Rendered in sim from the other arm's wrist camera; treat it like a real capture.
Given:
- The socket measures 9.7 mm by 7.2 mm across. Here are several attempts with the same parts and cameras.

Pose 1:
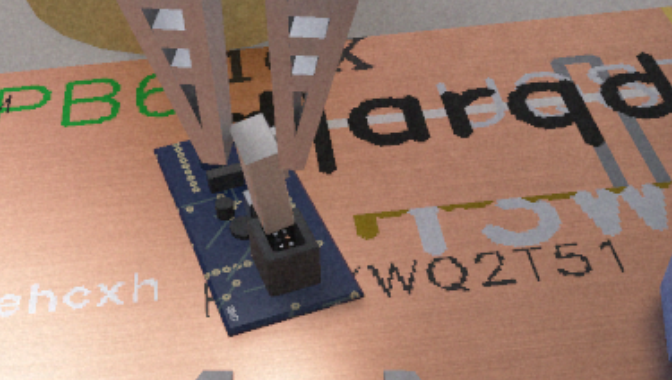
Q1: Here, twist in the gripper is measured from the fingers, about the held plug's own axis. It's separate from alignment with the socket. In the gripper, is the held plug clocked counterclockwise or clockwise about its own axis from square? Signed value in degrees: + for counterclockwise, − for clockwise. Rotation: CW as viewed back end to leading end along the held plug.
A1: 29
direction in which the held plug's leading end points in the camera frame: [0.14, 0.47, 0.87]

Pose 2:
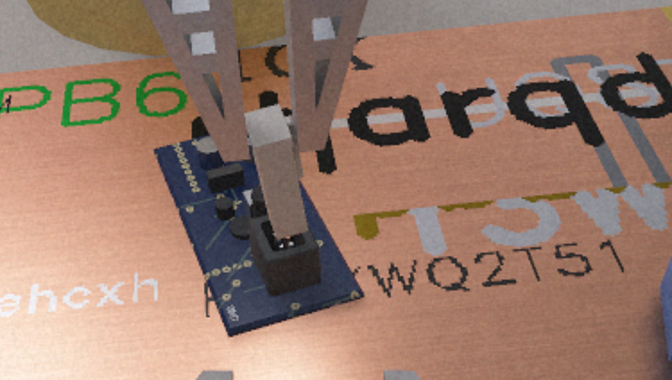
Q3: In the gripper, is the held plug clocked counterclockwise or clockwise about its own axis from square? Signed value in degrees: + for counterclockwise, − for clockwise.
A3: 5
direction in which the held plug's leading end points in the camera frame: [0.16, 0.62, 0.77]

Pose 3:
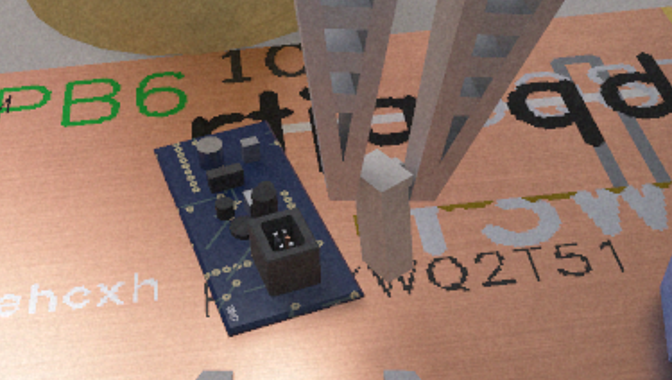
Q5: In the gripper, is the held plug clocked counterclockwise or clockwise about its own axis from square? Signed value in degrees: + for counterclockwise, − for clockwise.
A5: 27
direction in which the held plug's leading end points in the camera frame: [0.14, 0.65, 0.75]

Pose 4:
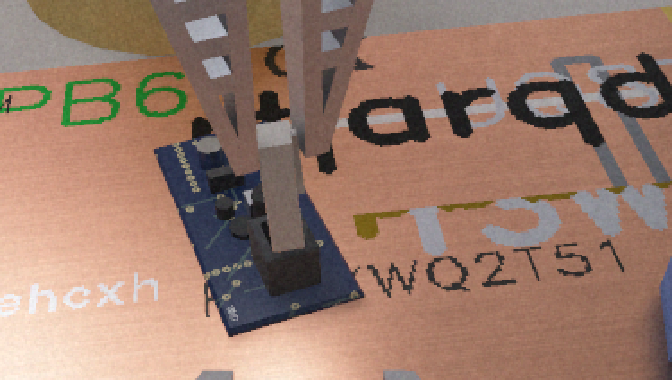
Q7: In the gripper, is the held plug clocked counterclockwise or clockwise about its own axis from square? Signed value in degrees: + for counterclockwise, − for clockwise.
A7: -14
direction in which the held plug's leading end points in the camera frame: [0.12, 0.77, 0.63]

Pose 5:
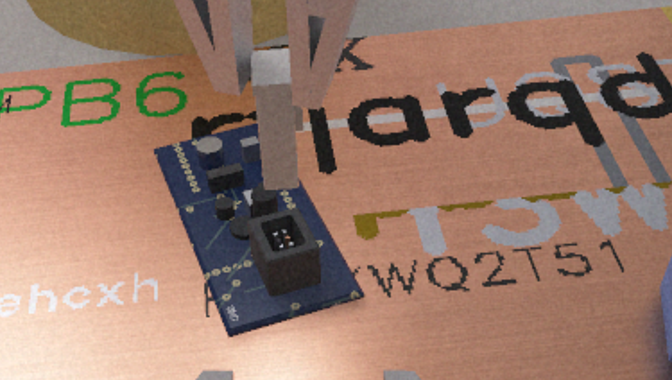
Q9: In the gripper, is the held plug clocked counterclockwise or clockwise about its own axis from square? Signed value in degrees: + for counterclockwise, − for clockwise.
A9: 20
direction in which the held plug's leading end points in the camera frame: [0.05, 0.64, 0.77]

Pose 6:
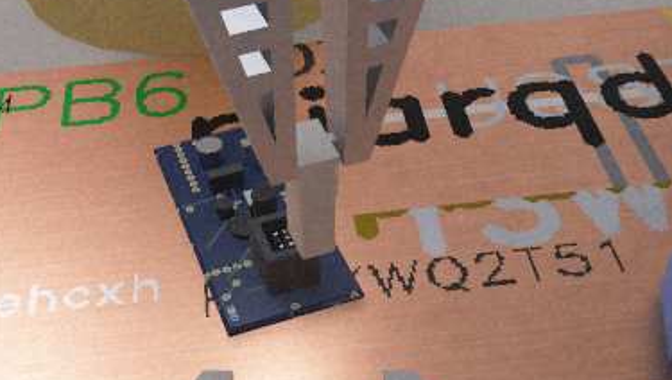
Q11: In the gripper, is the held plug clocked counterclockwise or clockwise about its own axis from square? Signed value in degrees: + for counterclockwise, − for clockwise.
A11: 0
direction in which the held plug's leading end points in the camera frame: [0.03, 0.60, 0.80]

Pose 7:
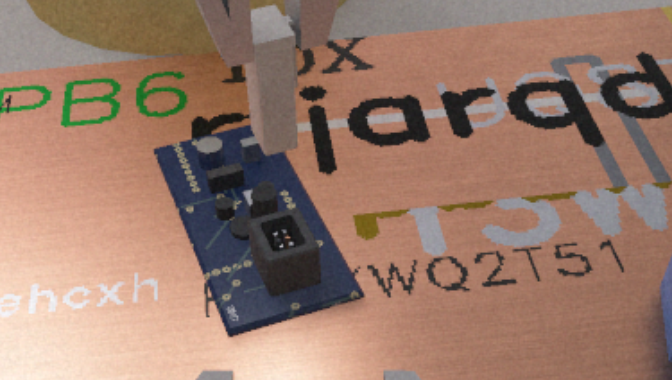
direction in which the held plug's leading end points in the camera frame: [0.05, 0.64, 0.77]

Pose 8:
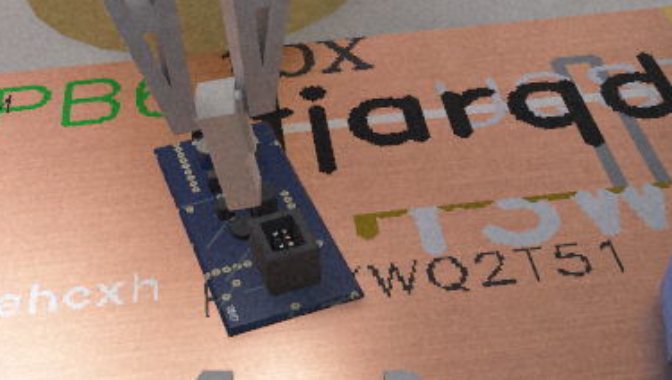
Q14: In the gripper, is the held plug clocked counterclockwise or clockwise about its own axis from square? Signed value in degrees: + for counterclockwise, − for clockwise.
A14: -18
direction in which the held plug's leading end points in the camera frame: [0.18, 0.59, 0.78]
